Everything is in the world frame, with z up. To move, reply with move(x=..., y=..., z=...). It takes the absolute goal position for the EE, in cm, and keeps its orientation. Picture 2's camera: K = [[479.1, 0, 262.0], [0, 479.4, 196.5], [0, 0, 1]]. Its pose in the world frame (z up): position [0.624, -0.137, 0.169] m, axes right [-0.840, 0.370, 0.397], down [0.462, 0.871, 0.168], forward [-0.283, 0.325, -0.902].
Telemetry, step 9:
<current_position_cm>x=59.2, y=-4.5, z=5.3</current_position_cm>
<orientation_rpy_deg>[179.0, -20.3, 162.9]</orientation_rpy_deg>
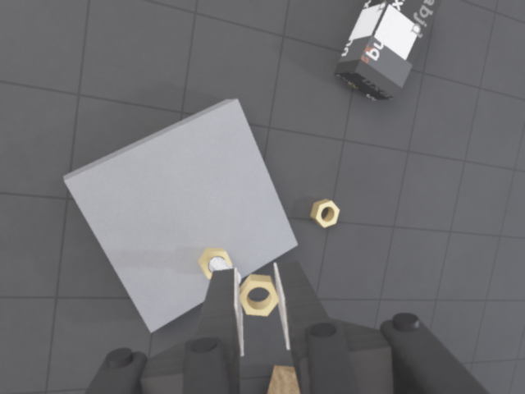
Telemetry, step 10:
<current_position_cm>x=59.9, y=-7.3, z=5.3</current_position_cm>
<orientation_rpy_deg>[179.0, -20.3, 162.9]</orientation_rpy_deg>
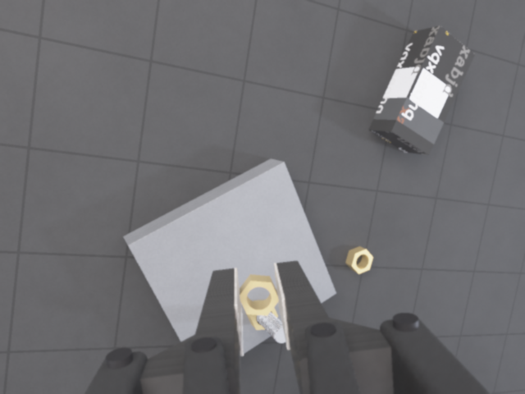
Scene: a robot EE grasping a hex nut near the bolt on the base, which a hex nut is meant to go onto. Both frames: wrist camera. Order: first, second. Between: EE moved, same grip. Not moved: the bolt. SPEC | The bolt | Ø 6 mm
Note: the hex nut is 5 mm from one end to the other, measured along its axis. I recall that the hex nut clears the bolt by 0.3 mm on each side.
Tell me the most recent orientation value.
[179.0, -20.3, 162.9]

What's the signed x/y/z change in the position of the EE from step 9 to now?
x=0.7, y=-2.8, z=0.0

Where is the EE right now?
x=59.9, y=-7.3, z=5.3

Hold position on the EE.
move(x=59.9, y=-7.3, z=5.3)
